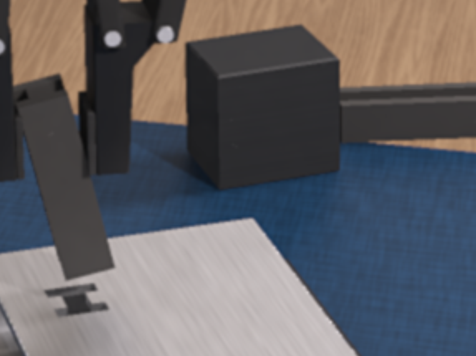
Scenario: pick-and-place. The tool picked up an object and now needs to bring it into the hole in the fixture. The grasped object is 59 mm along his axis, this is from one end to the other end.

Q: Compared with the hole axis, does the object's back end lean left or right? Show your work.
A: Lower end at (86, 261)
50 mm back along its center line: (46, 116)
If it were straight, that would be at (80, 111)
The difference has a component of 34.2 px left
At about 3.45 px/mm, that's 34.2 / 3.45 = 9.9 mm
Its back end leans asin(9.9 / 50) = 11° that way, so its lower end points right
So: left
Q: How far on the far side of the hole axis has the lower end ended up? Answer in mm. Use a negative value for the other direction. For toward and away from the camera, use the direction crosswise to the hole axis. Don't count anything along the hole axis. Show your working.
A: Lower end at (86, 261), hole at (76, 299)
Gap along the axis ≈ 10.9 mm
Pushed straight in, it lands at (87, 293)
Its miss has a component of 5.9 px away from the camera
Scale that way ≈ 1.77 px/mm
Offset = 5.9 / 1.77 = 3.3 mm
So: 3.3
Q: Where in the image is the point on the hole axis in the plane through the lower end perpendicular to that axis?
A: (75, 267)
